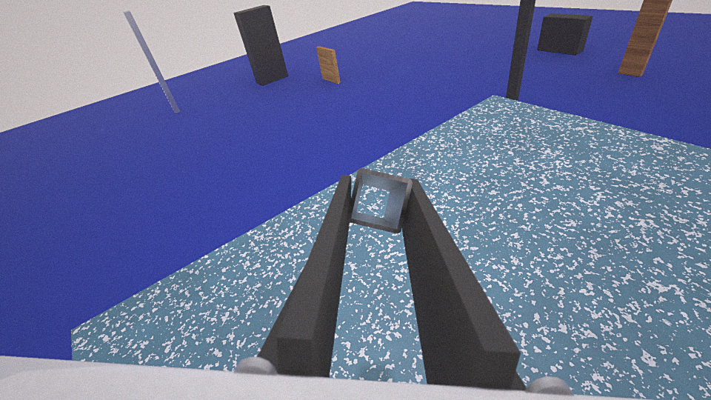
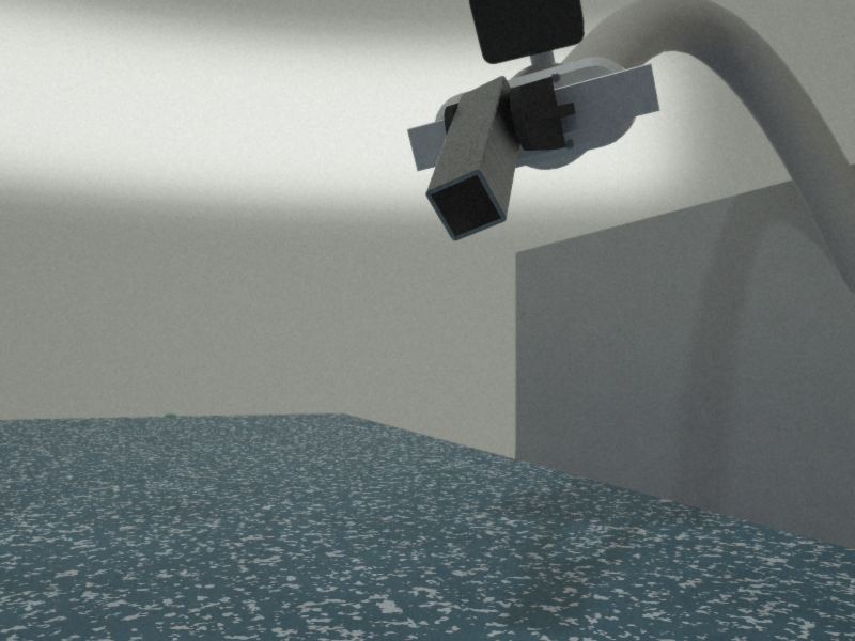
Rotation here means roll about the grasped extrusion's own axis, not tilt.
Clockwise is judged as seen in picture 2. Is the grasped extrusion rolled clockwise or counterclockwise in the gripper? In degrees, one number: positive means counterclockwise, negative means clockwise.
10
